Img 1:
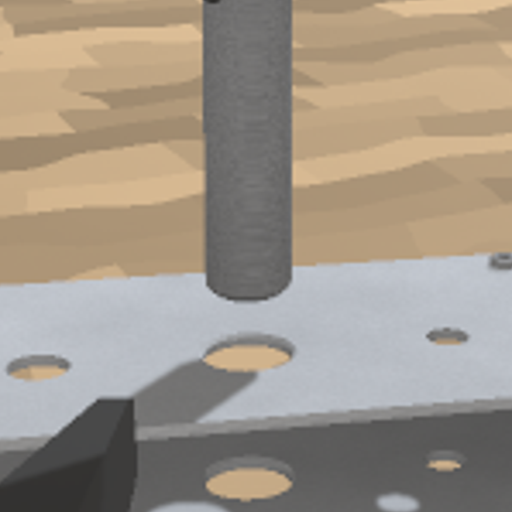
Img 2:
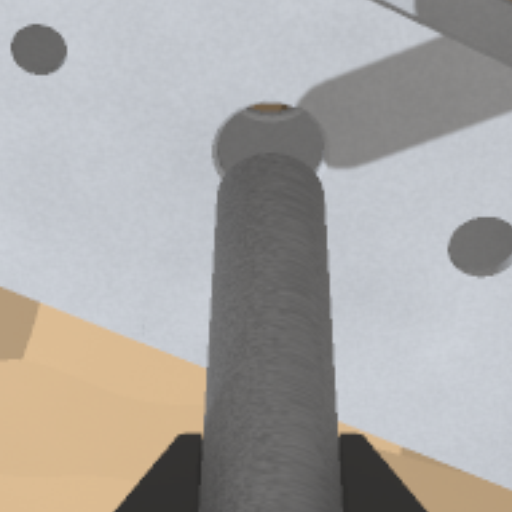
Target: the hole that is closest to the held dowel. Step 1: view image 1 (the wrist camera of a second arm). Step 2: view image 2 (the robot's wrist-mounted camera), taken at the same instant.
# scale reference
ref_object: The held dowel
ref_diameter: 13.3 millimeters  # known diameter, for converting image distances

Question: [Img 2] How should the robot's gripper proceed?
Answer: It's lined up and straight, so guide it straight in.
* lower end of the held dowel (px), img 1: (248, 289)
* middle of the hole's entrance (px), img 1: (248, 351)
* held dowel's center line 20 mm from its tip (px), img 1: (247, 168)
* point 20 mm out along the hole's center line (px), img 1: (247, 233)
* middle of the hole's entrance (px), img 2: (270, 152)
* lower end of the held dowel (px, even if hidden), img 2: (270, 194)
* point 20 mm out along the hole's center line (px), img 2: (270, 237)
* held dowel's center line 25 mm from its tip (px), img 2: (270, 313)
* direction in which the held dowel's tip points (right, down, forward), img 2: [0.00, -0.54, 0.84]
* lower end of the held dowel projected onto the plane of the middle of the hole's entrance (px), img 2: (270, 151)
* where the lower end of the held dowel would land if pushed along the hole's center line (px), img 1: (248, 351)
